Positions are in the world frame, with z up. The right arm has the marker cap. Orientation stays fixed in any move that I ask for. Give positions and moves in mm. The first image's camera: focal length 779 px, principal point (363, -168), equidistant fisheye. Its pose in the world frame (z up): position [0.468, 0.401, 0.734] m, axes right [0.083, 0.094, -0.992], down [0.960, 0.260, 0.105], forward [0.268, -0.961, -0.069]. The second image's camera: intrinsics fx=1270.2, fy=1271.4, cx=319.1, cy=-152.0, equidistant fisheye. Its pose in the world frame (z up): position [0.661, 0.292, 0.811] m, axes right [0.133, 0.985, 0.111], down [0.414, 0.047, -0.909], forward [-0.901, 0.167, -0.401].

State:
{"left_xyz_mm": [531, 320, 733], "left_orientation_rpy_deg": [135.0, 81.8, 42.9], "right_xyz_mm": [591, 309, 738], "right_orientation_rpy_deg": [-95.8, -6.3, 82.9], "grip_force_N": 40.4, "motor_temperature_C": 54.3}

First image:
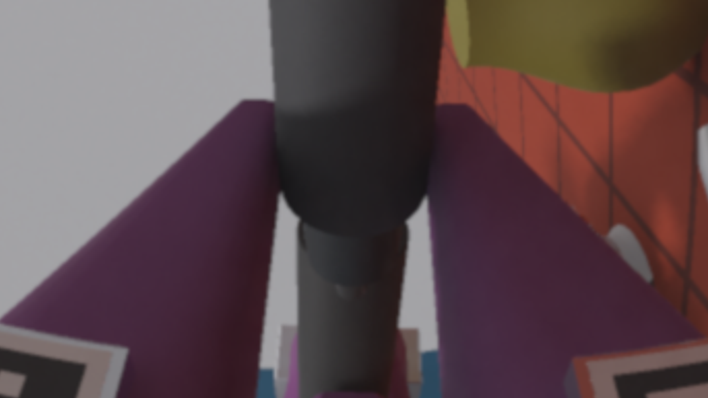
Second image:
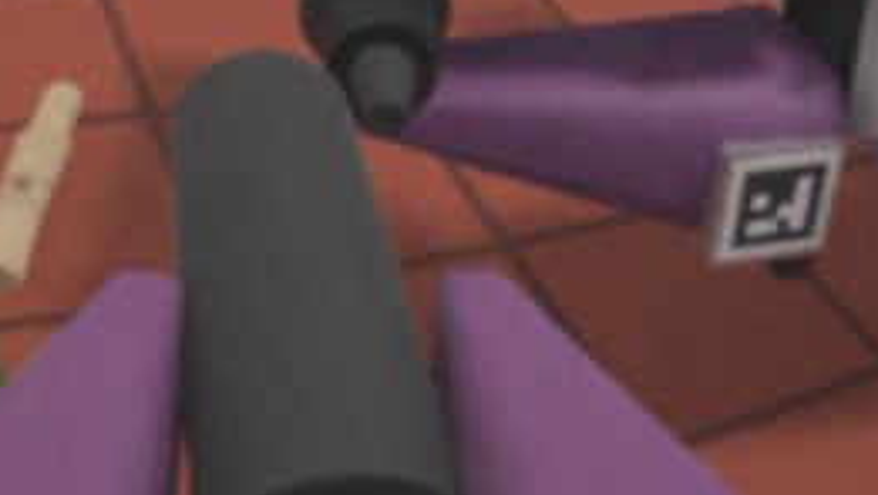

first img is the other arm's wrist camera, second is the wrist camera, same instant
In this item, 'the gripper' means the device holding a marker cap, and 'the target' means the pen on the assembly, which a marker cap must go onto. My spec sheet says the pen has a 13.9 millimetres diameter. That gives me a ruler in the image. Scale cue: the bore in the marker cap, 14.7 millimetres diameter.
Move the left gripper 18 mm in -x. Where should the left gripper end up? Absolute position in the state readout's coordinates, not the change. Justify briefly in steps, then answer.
Now at [531, 320, 733]
Move by [-18, 0, 0]
x: 531 - 18 = 513
y: 320 + 0 = 320
z: 733 + 0 = 733
Answer: [513, 320, 733]
